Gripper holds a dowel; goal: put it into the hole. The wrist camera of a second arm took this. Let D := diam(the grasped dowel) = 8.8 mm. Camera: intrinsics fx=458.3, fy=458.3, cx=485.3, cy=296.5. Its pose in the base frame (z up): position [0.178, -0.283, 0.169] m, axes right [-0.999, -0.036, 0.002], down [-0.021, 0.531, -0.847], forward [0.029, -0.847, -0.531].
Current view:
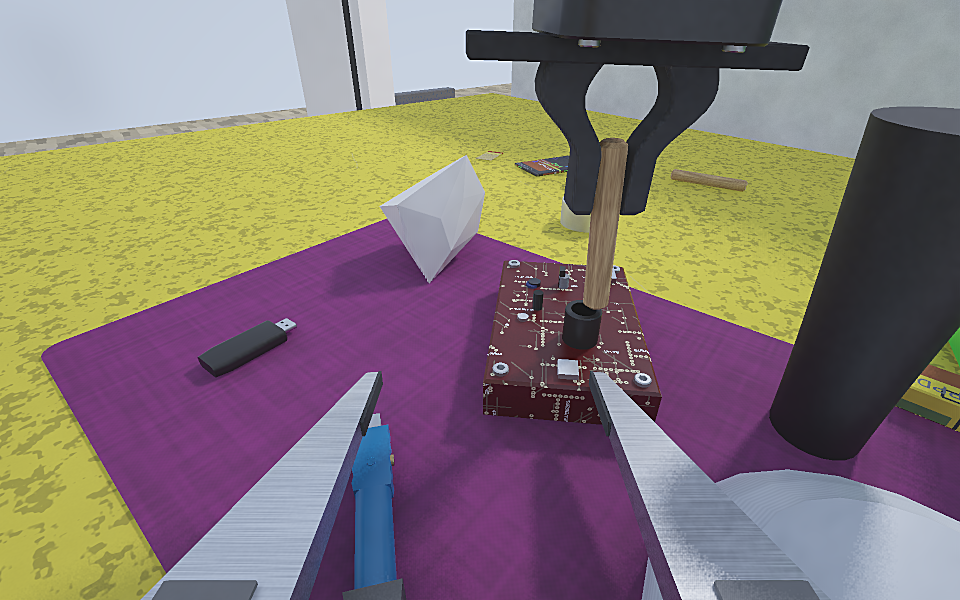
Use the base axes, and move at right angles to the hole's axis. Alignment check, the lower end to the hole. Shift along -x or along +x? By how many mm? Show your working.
Move right ≈ -3.8 mm, along [-0.97, 0.23, 0.00]
Move farther from the camera ≈ -0.7 mm, along [-0.23, -0.97, 0.00]
x: -3.8 × -0.97 + -0.7 × -0.23 = 3.8 mm
So: +x, 3.8 mm
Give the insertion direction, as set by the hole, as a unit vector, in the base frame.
[0.00, 0.00, -1.00]
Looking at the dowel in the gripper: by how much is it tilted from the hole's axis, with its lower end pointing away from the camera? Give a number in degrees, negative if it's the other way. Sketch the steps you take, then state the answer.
Lower end at (595,304)
50 mm back along its center line: (610,165)
If it were straight, that would be at (616,165)
The difference has a component of 0.6 px closer to the camera
At about 0.93 px/mm, that's 0.6 / 0.93 = 0.6 mm
Its tail end leans asin(0.6 / 50) = 1° that way, so its lower end points farther from the camera
So: 1
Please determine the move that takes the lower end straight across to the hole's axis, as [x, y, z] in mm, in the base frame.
[3.8, -0.2, 0.0]
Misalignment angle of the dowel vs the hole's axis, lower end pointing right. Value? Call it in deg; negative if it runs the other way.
2
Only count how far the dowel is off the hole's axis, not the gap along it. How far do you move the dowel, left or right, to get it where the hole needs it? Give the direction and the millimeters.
3.8 mm left
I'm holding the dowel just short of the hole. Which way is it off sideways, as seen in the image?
Right.
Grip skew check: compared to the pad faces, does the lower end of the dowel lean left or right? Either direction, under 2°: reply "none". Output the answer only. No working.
Right
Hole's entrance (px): (583,309)
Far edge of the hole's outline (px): (584,302)
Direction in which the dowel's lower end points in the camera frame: [0.04, 0.85, 0.53]
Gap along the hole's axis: 2.0 mm
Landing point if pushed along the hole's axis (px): (594,309)
